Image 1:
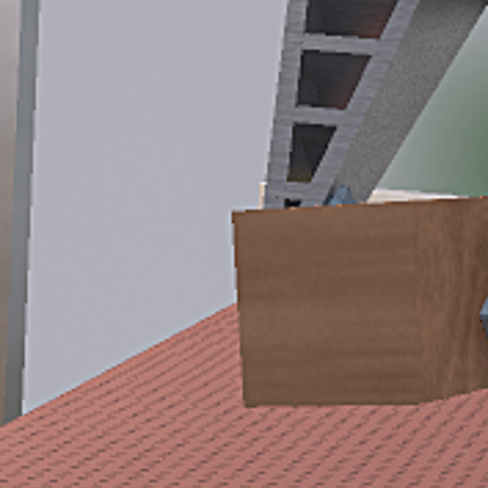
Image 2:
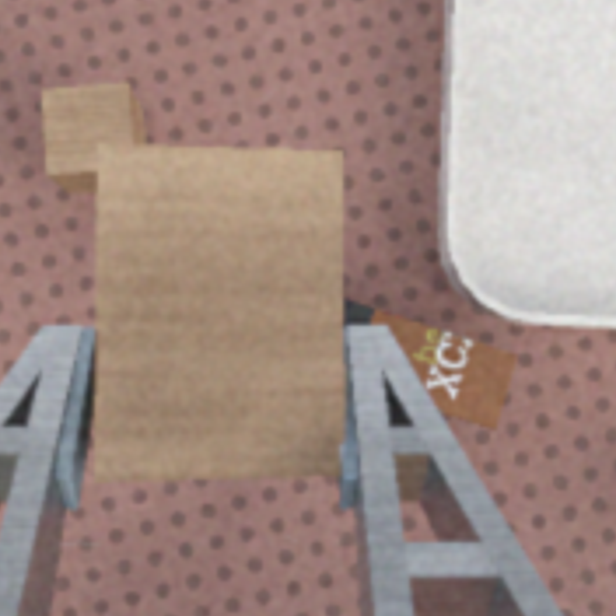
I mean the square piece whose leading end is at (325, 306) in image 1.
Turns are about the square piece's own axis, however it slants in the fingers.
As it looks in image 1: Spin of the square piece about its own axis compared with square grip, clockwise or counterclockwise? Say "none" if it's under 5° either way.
counterclockwise
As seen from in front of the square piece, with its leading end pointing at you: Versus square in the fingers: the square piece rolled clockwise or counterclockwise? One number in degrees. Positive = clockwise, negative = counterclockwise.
-9
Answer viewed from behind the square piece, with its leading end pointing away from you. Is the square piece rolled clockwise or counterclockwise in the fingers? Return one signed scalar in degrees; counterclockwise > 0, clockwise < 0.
-9
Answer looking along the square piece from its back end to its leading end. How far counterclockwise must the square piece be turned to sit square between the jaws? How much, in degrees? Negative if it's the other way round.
9
